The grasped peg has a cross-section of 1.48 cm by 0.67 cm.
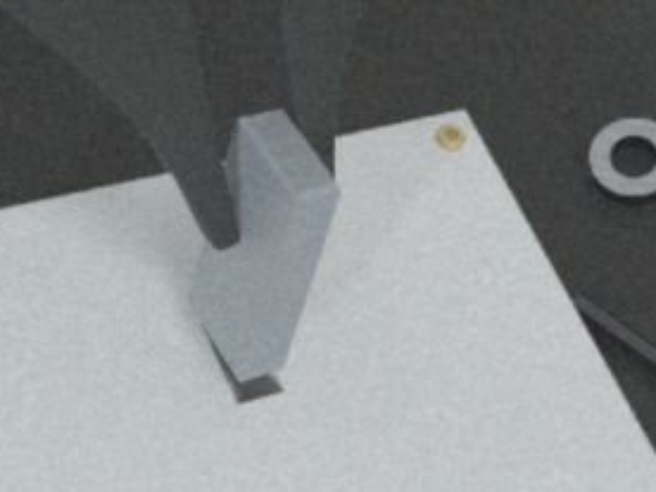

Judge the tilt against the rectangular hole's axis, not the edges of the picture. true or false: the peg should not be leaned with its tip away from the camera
false
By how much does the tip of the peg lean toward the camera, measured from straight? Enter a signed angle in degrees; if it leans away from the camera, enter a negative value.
8.3°
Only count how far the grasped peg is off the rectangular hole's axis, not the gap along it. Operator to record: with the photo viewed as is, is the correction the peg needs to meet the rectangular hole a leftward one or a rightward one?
Rightward
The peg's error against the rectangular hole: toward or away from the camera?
Toward
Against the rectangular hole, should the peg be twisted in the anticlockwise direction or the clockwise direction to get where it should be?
clockwise
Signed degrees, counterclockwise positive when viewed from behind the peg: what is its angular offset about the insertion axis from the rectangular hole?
+5.5
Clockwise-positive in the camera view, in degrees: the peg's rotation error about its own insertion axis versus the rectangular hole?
-5.5°
